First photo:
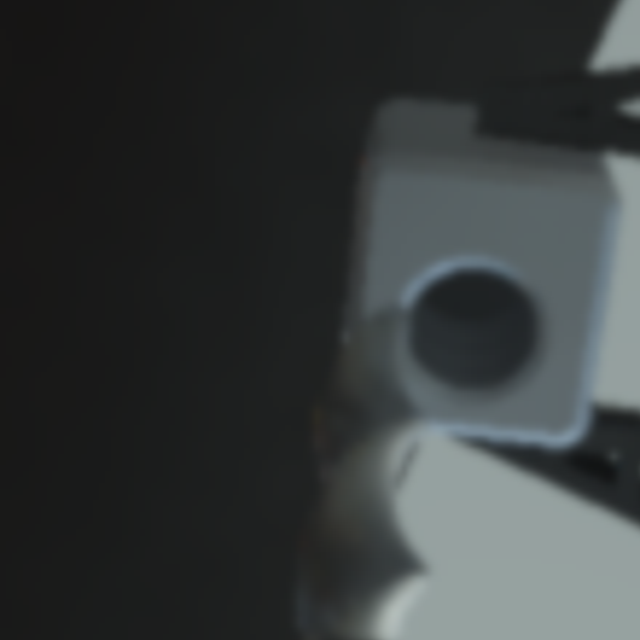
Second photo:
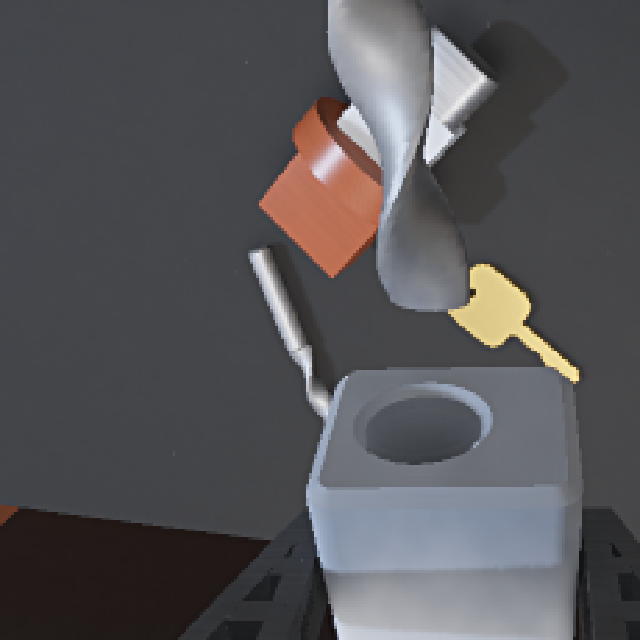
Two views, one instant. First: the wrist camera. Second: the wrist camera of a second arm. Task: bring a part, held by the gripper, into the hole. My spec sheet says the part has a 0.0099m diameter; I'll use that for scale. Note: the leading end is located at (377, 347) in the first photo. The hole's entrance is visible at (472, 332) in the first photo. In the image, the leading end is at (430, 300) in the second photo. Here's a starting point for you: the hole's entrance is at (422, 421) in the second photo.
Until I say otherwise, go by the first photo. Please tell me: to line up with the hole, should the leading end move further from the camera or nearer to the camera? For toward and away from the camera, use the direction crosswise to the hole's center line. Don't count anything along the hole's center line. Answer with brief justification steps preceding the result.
The first photo: leading end at (377, 347), hole at (472, 332)
The second photo: leading end at (430, 300), hole at (422, 421)
Let g be the gap along the axis, d the offset away from the first photo's camera, and s the offset to the right in the first photo
s ≈ -8.9 mm
In the first photo it looks 1.0 mm out along the axis: 0.3 g + 0.95 d + 0.08 s = 1.0
In the second photo it looks 13.4 mm out along the axis: 0.82 g + 0.04 d - 0.58 s = 13.4
Solving: g = 10.1 mm, d = -1.4 mm
Final answer: Further

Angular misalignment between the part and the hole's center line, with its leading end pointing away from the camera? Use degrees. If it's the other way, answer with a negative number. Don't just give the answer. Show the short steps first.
If it were straight, the part would be seen about 18° from end-on
It's seen about 24° from end-on
Its rear end leans 24 - 18 = 6° further from the camera, so its leading end points nearer to the camera
Final answer: -6
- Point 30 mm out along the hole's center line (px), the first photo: (476, 439)
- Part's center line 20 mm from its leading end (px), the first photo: (371, 444)
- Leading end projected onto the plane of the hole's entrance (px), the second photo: (435, 376)
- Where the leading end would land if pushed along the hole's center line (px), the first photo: (381, 315)

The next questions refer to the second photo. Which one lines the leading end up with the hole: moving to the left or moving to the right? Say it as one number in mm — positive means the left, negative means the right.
1.9

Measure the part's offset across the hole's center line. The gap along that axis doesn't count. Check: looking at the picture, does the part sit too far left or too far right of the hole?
Too far right
